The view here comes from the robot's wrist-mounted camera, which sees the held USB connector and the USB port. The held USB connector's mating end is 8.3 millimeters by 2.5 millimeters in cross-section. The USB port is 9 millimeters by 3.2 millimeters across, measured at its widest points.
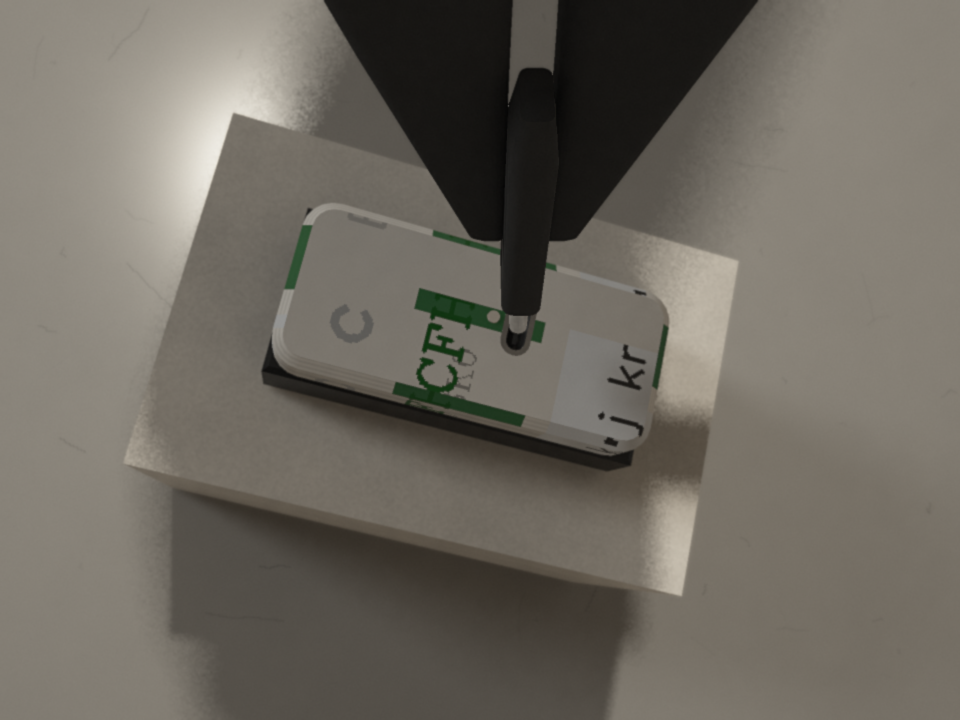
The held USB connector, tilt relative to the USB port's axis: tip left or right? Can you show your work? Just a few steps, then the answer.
Tip at (517, 309)
30 mm back along its center line: (529, 170)
If it were straight, that would be at (577, 247)
The difference has a component of 42.0 px left
At about 8.34 px/mm, that's 42.0 / 8.34 = 5.0 mm
Its tail end leans asin(5.0 / 30) = 10° that way, so its tip points right
Answer: Right

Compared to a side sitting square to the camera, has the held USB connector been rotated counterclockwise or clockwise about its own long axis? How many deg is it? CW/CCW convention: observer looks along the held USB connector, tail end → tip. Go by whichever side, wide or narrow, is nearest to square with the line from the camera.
6 deg counterclockwise

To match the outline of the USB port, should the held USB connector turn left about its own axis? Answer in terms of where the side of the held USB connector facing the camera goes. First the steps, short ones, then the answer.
Across its tip, its midline runs from (508, 309) to (526, 309)
Matched to the USB port, that would run from (508, 308) to (525, 311)
So it's rolled about 11° right
Answer: Yes

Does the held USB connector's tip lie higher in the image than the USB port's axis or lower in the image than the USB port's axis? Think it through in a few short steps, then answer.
Tip at (517, 309), USB port at (519, 323)
Gap along the axis ≈ 16.8 mm
Pushed straight in, it lands at (493, 334)
Its miss has a component of 11.8 px down in the image
Scale that way ≈ 6.0 px/mm
Offset = 11.8 / 6.0 = 2.0 mm
Answer: Lower

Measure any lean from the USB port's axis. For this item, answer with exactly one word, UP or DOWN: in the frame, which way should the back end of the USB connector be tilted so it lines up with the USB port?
DOWN

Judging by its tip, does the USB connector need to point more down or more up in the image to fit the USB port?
up
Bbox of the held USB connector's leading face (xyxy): [508, 286, 526, 333]
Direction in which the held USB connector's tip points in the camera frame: [-0.01, 0.50, 0.87]
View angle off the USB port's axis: 19 deg
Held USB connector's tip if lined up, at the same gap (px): (545, 298)
